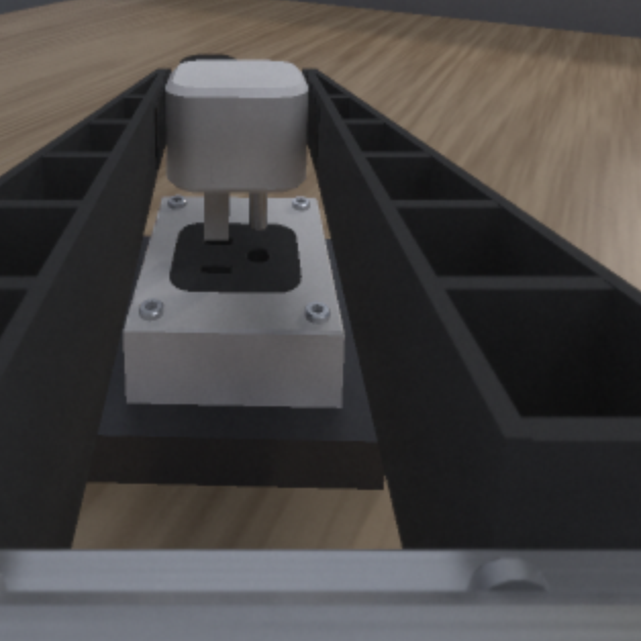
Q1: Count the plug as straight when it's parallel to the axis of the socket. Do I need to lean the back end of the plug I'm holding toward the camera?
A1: Yes.
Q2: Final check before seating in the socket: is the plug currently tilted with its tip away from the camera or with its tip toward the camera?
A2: It is tilted with its tip 3° toward the camera.
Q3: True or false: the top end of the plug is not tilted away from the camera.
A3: False
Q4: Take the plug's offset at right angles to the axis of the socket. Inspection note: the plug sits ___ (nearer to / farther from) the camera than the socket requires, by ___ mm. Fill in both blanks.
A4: Farther from, 1.5 mm
